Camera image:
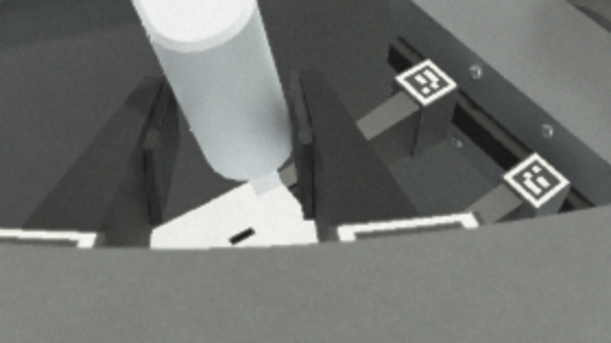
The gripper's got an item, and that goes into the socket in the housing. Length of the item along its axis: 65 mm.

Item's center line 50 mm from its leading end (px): (207, 40)
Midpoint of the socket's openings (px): (254, 252)

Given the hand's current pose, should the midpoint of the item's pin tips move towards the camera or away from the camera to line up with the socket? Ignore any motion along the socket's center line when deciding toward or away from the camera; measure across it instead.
Towards

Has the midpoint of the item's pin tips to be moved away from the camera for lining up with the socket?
No

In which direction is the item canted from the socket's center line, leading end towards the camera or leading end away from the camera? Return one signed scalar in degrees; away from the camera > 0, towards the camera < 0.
+5.4

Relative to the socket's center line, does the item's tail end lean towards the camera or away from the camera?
Towards

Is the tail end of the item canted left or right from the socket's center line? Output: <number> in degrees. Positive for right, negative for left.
-9.2

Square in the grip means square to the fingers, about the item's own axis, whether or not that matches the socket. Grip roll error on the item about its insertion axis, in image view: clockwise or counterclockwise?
counterclockwise

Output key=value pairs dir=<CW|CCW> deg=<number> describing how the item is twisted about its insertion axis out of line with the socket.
dir=CW deg=8.0

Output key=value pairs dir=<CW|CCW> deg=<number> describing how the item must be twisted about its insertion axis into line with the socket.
dir=CCW deg=8.0
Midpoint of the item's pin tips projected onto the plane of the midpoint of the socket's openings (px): (261, 242)
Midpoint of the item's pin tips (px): (257, 168)
